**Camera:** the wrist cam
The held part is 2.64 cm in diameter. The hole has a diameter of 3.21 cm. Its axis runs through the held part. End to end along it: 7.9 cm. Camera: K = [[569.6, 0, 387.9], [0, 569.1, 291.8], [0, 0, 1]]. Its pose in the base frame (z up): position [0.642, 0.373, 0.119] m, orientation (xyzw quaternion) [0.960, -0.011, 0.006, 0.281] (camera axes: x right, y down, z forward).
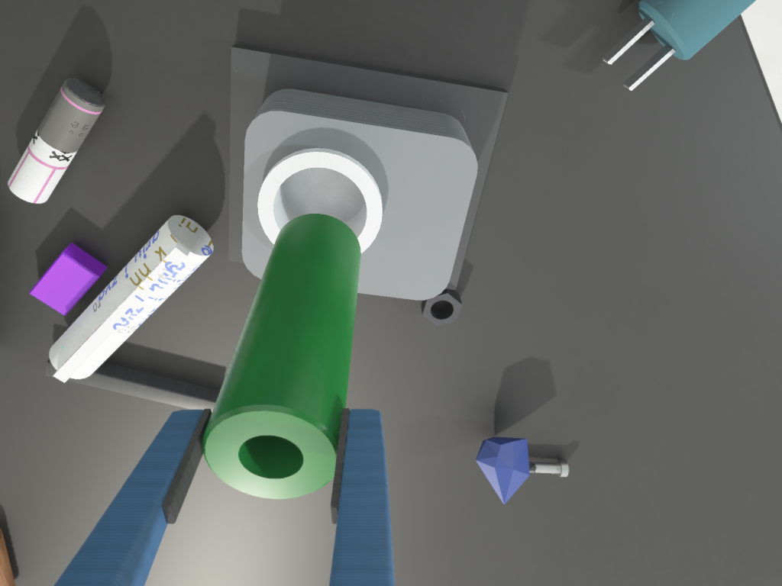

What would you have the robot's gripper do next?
It's lined up and straight, so slide it straight in.
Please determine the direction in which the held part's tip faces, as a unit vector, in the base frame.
[0.03, 0.01, -1.00]
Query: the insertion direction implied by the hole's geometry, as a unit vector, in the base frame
[0.00, 0.00, -1.00]
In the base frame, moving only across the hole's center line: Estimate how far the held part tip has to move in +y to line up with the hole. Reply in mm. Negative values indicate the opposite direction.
1.7
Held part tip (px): [318, 252]
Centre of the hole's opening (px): [320, 212]
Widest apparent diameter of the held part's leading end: 87 px
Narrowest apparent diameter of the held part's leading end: 74 px
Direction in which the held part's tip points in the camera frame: [0.01, -0.55, 0.83]
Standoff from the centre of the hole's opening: 25.8 mm
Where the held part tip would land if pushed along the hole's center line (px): [324, 216]
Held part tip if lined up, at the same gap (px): [313, 247]
